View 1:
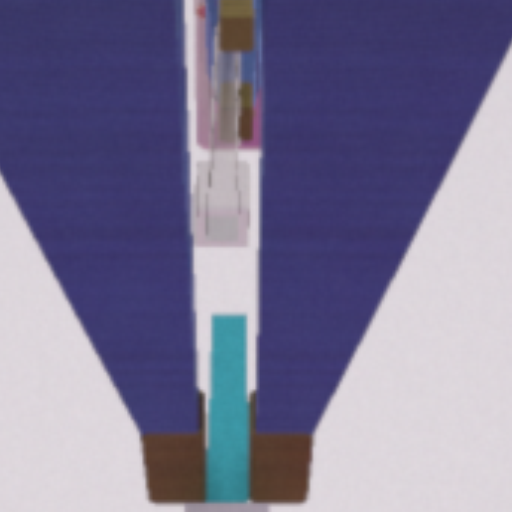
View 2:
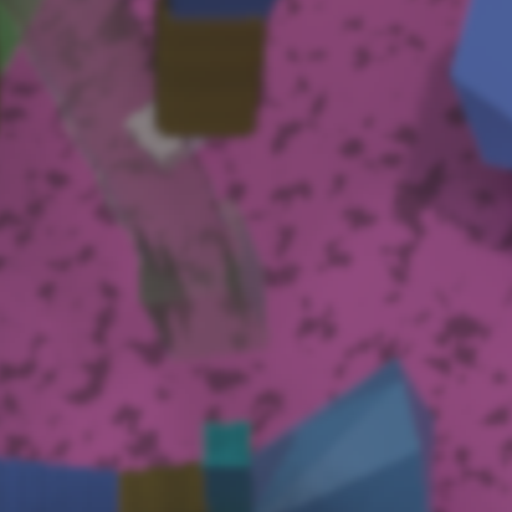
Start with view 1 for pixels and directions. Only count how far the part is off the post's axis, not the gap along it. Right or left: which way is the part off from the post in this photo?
It's off to the left.
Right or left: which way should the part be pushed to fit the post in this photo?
It should be pushed to the right.
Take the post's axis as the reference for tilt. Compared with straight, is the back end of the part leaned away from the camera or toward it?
Toward the camera
